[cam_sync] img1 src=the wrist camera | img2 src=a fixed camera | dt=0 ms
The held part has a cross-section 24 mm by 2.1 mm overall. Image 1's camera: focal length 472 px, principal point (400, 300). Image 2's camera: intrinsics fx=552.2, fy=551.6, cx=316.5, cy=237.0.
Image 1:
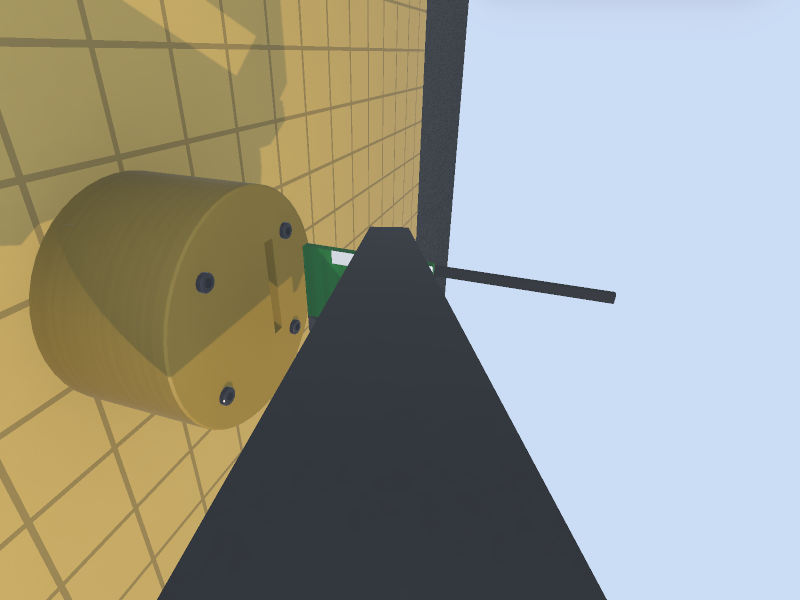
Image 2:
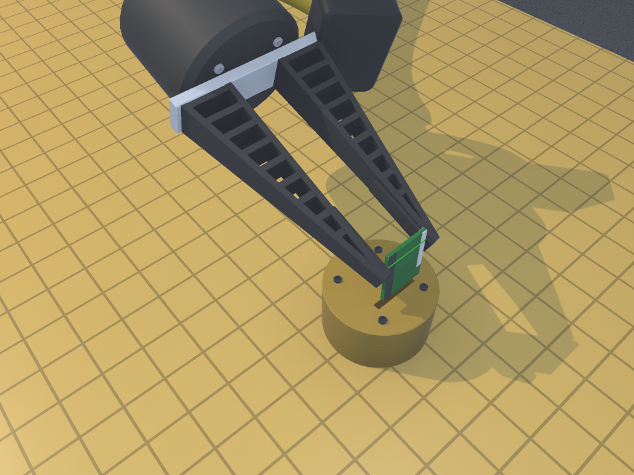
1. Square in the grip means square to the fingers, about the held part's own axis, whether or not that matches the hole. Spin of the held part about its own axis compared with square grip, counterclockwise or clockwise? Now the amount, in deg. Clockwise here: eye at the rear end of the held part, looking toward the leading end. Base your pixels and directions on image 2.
0°

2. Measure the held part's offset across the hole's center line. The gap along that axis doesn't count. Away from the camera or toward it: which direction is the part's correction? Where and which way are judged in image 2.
Away from the camera.

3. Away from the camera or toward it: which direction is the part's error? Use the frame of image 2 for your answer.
Toward the camera.
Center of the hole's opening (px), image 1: (273, 287)
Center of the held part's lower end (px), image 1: (307, 288)
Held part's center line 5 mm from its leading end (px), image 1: (325, 292)
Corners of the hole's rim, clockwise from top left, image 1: (264, 243), (272, 237), (282, 327), (275, 333)
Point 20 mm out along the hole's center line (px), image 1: (347, 300)
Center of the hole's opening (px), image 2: (394, 292)
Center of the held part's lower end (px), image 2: (399, 285)
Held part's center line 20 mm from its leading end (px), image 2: (404, 259)
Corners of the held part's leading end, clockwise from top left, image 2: (380, 298), (415, 271), (418, 273), (383, 301)
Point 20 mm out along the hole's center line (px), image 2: (398, 267)
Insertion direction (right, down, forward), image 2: [0.01, 0.64, 0.77]
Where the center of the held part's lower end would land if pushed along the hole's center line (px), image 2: (398, 295)
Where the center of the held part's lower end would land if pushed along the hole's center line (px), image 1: (278, 283)

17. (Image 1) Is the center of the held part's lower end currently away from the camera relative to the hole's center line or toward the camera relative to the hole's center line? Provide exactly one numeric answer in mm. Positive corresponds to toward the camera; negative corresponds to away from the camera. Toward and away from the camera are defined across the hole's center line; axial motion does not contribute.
-2.0

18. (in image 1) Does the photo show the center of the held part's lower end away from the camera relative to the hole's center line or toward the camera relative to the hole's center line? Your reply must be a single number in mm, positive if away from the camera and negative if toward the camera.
2.0
